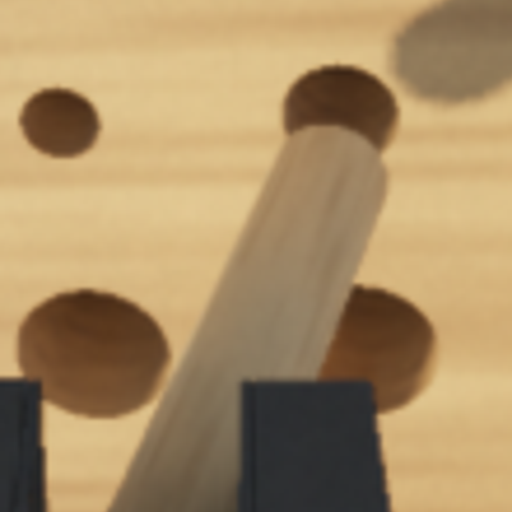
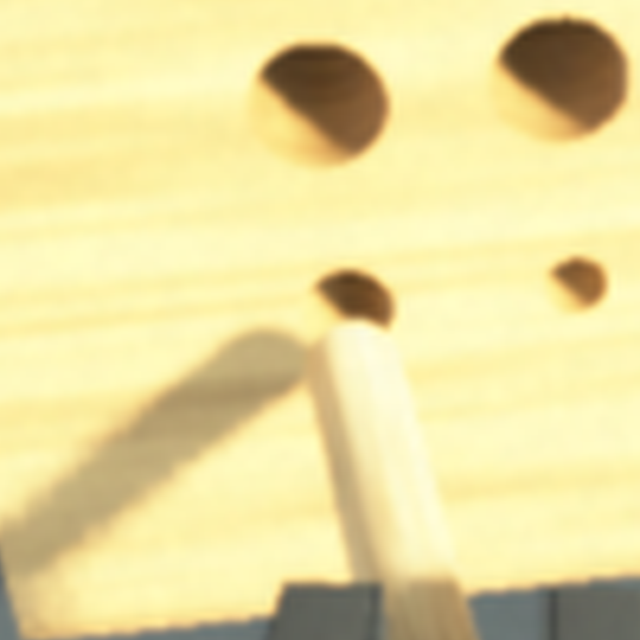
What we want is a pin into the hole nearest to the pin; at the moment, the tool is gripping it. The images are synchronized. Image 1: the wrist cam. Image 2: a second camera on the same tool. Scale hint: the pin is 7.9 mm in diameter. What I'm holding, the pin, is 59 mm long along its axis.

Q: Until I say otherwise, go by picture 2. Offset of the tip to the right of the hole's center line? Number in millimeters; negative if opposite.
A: 0.0

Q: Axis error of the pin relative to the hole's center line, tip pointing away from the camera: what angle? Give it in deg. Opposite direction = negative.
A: -2

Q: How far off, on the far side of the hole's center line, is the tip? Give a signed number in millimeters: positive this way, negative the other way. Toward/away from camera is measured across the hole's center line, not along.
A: 0.0

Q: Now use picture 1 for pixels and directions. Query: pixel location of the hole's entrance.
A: [340, 116]

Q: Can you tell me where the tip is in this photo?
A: [331, 175]

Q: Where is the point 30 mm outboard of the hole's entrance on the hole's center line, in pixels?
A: [300, 368]

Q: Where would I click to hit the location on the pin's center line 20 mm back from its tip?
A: [264, 331]

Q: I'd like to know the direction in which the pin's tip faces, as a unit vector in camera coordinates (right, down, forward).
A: [0.22, -0.50, 0.84]

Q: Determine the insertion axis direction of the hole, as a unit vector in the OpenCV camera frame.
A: [0.10, -0.55, 0.83]

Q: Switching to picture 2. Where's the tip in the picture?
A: [350, 360]

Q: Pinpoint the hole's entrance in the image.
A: [348, 310]

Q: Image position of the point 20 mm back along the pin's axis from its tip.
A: [388, 514]

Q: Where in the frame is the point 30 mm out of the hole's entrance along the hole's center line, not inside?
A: [357, 527]

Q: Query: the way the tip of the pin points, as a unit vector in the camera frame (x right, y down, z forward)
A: [-0.21, -0.63, 0.75]

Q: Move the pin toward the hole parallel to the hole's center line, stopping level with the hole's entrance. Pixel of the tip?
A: [348, 309]

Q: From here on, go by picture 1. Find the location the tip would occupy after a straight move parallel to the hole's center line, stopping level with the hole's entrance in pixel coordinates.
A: [340, 117]

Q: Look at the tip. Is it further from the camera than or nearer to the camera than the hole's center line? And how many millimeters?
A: 0.0 mm
